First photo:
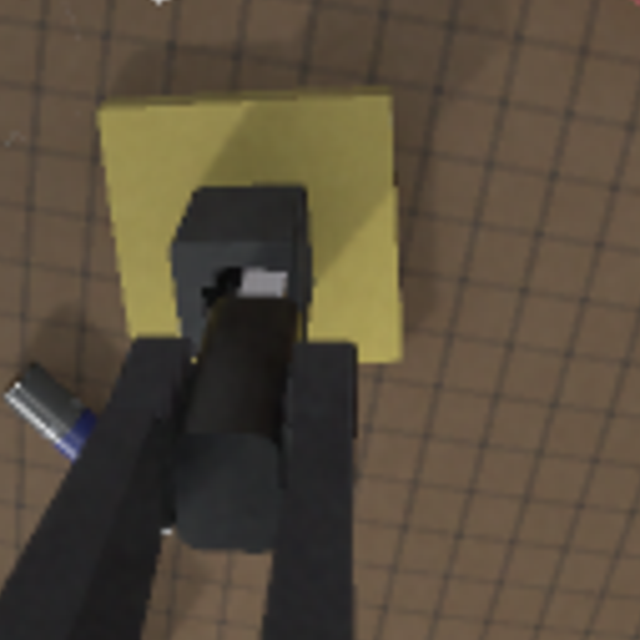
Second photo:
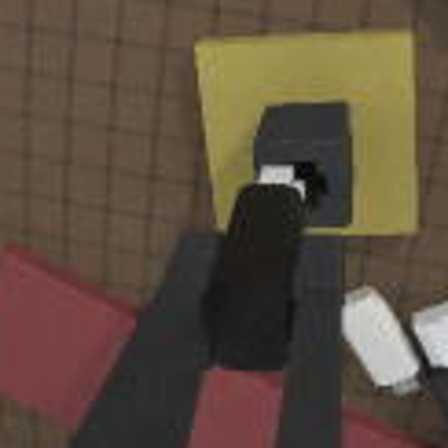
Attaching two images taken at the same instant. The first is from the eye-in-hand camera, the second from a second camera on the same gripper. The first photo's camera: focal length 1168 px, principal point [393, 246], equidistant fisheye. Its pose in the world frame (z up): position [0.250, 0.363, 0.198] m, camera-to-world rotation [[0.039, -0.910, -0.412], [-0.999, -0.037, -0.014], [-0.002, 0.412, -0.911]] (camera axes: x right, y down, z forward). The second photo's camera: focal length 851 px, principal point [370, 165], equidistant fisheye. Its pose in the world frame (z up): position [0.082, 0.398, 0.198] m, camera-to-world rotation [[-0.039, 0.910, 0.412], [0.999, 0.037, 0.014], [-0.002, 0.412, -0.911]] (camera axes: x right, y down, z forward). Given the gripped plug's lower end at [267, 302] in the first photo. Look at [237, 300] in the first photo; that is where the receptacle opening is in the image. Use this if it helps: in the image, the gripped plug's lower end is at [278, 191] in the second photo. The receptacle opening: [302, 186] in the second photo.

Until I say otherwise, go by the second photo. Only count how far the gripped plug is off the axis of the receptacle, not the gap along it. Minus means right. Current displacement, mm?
4.9 mm
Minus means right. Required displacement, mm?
-4.9 mm
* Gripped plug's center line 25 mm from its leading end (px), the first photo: [250, 382]
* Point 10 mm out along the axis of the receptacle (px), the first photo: [229, 330]
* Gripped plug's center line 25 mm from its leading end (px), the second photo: [266, 248]
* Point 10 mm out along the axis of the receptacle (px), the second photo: [298, 207]
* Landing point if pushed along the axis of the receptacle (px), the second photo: [279, 188]
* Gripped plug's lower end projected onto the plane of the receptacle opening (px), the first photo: [268, 298]
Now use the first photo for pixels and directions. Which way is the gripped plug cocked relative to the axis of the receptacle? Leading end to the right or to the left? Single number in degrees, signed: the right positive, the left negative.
0.0
